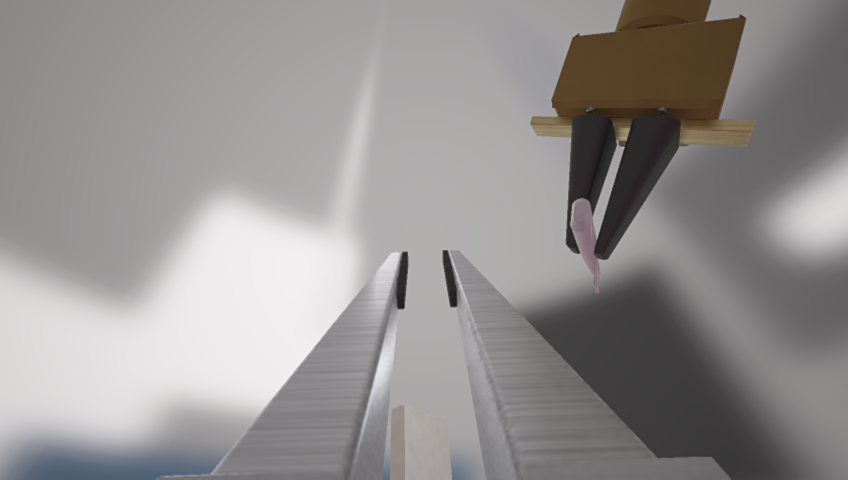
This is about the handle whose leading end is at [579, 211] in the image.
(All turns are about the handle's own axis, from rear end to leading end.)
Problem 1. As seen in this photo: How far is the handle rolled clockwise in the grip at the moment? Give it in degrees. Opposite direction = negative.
-12
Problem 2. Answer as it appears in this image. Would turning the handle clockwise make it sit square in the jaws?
yes
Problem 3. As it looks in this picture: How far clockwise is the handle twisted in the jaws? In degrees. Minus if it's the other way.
-12
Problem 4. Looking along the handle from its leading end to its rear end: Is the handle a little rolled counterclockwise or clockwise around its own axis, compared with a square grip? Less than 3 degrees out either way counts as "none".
counterclockwise
